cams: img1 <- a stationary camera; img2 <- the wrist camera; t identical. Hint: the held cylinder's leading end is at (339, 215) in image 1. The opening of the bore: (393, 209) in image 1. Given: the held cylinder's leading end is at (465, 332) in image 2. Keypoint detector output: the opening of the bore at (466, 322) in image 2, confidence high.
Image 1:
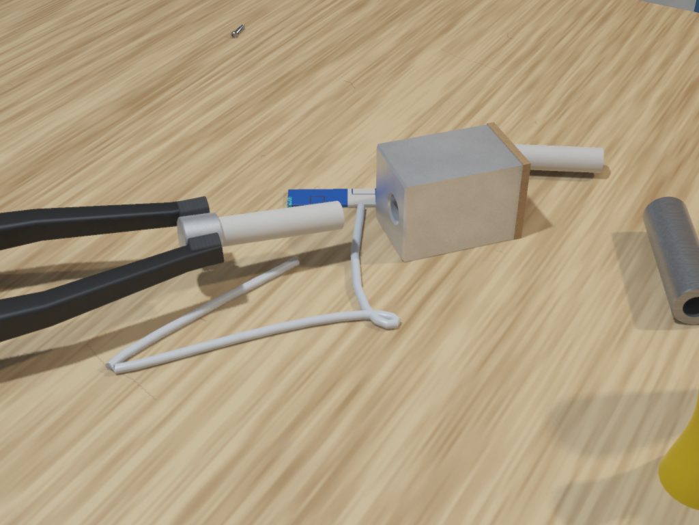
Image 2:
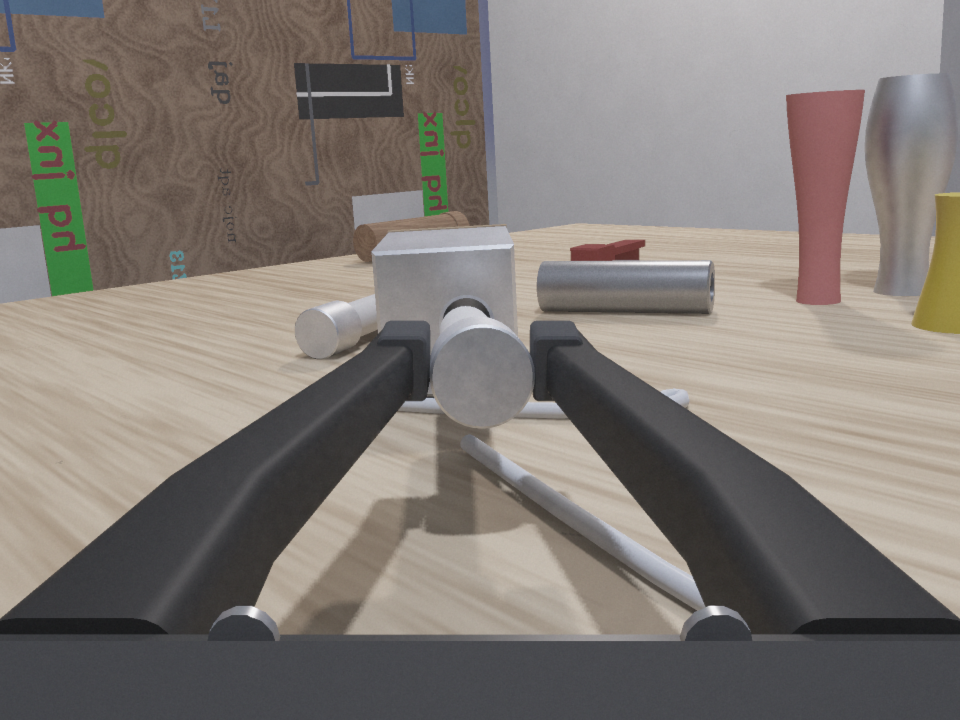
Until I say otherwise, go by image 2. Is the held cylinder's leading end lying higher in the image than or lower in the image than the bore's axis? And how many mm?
2.7 mm higher

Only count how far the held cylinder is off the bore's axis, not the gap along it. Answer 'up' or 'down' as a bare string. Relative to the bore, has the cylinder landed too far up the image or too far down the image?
up

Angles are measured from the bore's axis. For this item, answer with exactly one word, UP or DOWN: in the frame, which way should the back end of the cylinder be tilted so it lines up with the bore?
DOWN

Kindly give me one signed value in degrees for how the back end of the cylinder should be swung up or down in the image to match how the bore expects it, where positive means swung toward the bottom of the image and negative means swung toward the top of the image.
+5°

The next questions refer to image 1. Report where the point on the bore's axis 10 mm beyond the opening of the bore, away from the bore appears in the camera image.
(374, 212)

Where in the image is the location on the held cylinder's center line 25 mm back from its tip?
(291, 222)

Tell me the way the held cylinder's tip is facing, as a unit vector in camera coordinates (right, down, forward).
[0.93, -0.15, 0.33]

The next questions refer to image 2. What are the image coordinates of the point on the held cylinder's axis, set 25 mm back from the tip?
(469, 343)

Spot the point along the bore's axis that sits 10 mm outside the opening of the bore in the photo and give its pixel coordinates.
(466, 328)

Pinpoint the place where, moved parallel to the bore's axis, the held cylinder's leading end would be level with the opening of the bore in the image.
(465, 313)

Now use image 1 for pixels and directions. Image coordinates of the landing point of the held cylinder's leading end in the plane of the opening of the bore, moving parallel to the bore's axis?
(393, 204)
